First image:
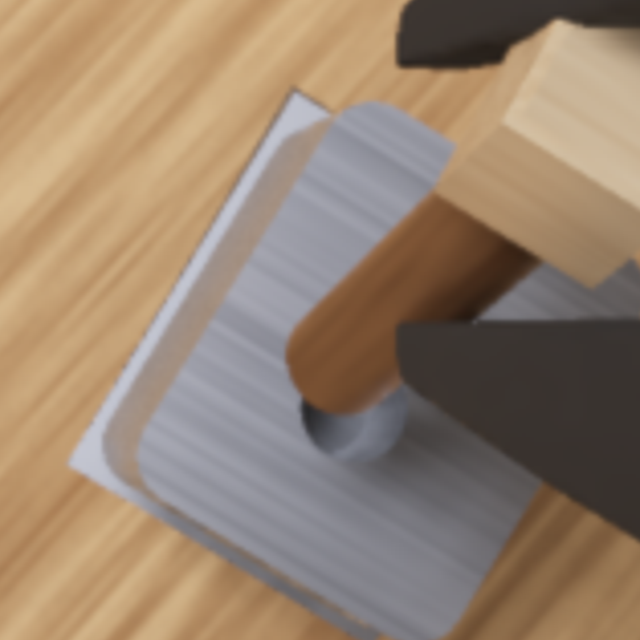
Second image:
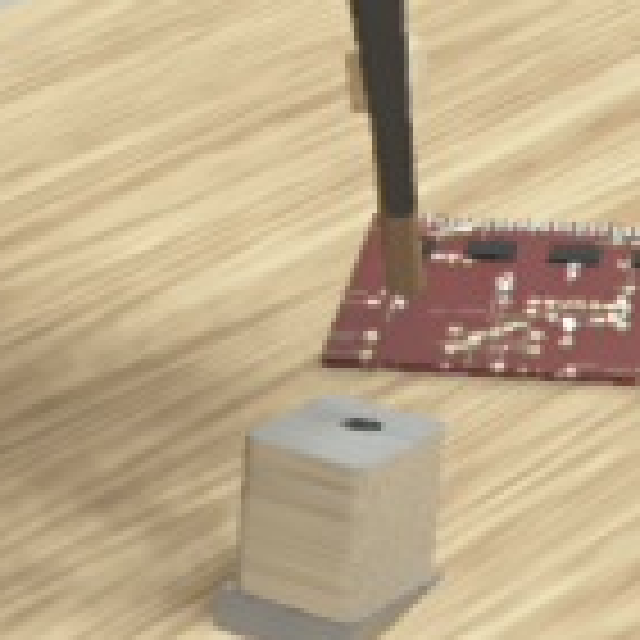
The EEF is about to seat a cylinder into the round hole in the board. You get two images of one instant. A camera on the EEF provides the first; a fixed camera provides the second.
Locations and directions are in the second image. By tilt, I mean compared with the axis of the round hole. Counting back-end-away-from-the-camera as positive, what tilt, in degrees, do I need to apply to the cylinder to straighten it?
17 degrees

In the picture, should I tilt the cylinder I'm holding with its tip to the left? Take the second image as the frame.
Yes

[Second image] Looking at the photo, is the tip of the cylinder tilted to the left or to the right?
To the right.

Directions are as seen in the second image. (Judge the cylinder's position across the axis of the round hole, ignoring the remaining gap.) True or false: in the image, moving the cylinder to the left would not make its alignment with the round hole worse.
True

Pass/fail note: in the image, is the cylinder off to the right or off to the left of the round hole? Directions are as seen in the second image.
Off to the right

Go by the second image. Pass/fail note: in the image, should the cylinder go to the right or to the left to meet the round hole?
To the left

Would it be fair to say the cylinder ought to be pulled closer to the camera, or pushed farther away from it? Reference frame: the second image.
pushed

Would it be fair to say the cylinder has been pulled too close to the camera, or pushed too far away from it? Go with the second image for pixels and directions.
pulled

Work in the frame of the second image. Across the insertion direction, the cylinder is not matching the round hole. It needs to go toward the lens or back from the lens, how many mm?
Back from the lens, 2 mm.
